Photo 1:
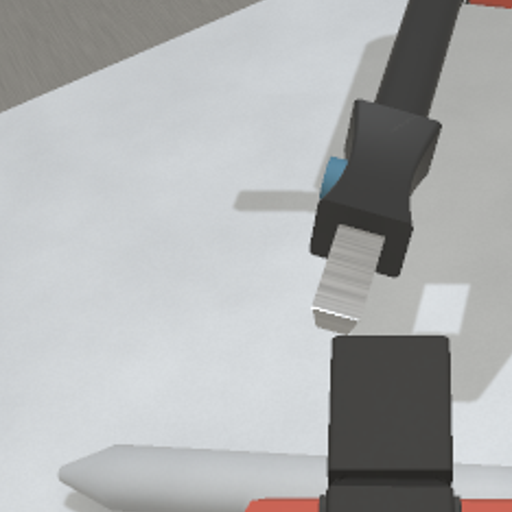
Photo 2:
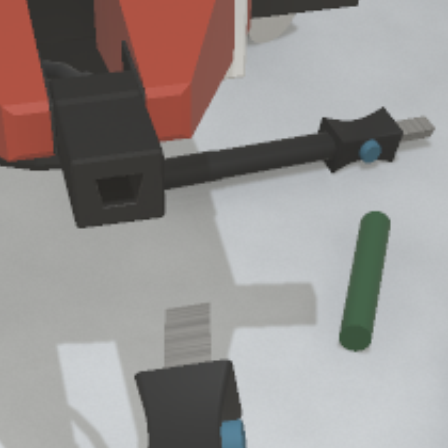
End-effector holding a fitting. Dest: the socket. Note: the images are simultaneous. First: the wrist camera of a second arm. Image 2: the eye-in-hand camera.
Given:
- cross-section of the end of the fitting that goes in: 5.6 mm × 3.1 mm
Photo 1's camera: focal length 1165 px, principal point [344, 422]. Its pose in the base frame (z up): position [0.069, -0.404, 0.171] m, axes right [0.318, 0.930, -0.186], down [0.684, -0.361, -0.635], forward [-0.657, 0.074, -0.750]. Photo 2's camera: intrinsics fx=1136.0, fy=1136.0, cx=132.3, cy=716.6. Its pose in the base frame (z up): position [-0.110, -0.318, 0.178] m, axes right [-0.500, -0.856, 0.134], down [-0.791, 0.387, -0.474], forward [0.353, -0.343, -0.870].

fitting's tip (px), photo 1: [333, 322]
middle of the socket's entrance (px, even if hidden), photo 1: [390, 357]
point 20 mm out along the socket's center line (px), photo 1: [391, 199]
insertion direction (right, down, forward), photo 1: [-0.02, 0.87, -0.49]
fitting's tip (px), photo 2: [190, 315]
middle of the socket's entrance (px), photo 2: [119, 191]
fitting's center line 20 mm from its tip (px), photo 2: [188, 436]
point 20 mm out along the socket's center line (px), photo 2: [147, 280]
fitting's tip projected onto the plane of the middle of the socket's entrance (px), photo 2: [173, 265]
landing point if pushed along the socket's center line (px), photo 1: [330, 410]
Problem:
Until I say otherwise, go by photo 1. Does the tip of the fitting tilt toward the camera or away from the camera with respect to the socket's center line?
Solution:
toward
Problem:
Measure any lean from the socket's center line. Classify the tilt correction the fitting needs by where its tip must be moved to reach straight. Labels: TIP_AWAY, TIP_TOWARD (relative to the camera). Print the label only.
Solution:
TIP_AWAY
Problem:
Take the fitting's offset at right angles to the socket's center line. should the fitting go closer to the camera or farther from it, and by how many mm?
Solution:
closer to the camera, 11.0 mm
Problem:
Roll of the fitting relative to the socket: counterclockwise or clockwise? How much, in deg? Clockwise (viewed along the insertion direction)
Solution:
counterclockwise, 10 degrees
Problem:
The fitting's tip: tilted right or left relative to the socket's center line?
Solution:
left
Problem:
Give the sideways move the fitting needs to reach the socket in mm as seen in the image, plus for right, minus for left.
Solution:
+6.0 mm
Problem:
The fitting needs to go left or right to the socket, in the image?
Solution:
Right
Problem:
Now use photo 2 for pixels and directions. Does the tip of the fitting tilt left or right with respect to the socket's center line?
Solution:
right
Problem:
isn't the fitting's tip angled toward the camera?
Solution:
yes
